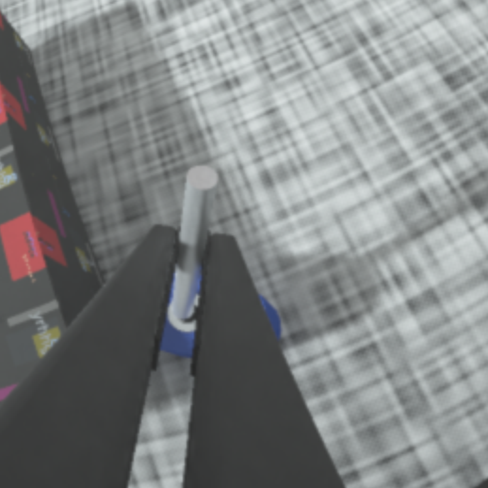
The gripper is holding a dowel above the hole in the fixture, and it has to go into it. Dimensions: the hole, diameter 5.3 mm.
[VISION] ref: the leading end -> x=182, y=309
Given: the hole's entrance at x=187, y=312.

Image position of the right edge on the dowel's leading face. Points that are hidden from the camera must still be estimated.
x=193, y=311
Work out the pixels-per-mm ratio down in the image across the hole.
3.7
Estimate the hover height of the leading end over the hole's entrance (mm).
4.1 mm
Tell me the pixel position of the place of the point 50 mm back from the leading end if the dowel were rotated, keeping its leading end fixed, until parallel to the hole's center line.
x=88, y=254
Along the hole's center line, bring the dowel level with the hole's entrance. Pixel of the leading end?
x=187, y=312
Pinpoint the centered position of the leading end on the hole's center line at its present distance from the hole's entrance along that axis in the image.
x=182, y=309
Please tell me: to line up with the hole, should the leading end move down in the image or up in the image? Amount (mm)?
Up, 0.1 mm
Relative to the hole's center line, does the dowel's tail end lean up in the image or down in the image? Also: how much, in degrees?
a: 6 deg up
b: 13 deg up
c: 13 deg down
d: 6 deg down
b
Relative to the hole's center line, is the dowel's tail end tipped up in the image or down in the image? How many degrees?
Up, 13 deg
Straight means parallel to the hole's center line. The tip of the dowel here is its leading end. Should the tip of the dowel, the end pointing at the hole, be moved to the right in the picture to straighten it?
Yes
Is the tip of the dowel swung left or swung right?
It's swung left.
